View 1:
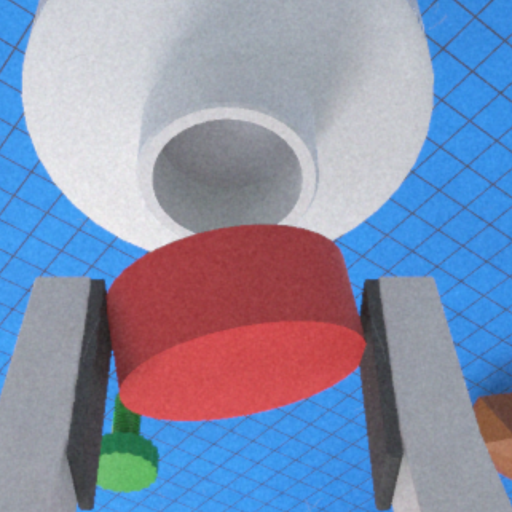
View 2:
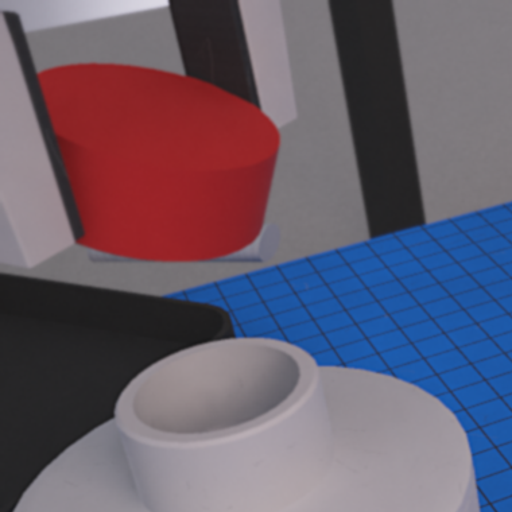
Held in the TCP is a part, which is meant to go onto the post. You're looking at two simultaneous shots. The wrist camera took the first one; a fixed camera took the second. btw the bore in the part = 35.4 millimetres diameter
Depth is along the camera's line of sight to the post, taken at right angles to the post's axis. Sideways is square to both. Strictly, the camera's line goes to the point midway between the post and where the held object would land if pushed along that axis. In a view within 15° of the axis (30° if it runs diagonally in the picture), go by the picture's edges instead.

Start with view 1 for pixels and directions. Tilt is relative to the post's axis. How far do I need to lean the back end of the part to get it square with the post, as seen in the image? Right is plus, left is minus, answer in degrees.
-11°

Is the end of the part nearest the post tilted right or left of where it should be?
left

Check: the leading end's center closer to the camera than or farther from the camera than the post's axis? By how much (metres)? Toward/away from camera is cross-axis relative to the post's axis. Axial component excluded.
closer, 0.006 m

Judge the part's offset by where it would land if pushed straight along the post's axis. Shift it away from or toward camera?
Away

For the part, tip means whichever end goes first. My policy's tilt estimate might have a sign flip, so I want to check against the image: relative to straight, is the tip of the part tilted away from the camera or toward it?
The tip is tilted toward the camera.

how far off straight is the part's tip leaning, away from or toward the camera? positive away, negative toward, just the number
-19°
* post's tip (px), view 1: (227, 182)
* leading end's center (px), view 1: (225, 286)
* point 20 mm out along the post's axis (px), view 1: (226, 256)
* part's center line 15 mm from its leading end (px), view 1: (243, 374)
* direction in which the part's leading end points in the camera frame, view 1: [-0.19, -0.91, 0.37]
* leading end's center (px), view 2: (141, 202)
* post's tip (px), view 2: (217, 386)
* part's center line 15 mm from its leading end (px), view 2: (155, 116)
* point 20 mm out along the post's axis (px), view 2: (190, 282)
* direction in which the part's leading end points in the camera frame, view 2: [-0.30, 0.84, 0.46]
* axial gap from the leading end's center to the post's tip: 0.033 m
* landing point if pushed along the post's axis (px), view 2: (190, 380)
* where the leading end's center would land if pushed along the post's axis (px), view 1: (226, 156)
